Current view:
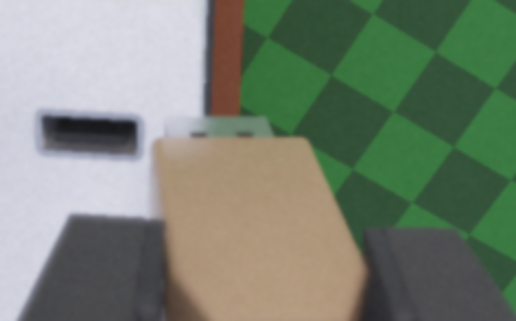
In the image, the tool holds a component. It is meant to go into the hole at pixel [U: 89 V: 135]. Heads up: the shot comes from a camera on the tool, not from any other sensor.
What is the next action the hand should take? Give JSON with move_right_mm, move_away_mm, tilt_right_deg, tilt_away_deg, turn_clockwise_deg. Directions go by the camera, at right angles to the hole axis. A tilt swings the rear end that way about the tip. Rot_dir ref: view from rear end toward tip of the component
{"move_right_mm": -14.9, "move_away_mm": 9.5, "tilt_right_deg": -9, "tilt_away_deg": 1, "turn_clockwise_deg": -2}
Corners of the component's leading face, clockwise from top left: (164, 115), (266, 116), (263, 150), (162, 150)
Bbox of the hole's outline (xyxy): [40, 114, 137, 155]
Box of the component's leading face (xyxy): [162, 115, 266, 150]
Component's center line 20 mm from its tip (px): (237, 213)
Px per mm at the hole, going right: 7.7
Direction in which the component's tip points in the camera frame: [-0.12, -0.28, 0.95]
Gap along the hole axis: 11.9 mm
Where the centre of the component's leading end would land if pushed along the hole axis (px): (218, 96)
